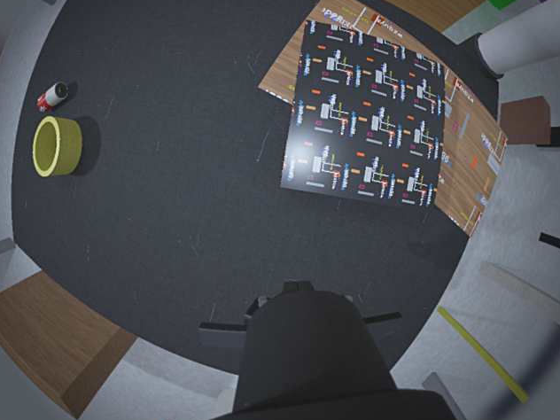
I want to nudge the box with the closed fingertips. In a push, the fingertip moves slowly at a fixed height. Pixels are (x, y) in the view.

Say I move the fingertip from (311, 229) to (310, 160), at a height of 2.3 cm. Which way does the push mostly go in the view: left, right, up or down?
up

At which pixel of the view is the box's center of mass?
(369, 117)

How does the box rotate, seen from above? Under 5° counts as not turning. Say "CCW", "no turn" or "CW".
CW
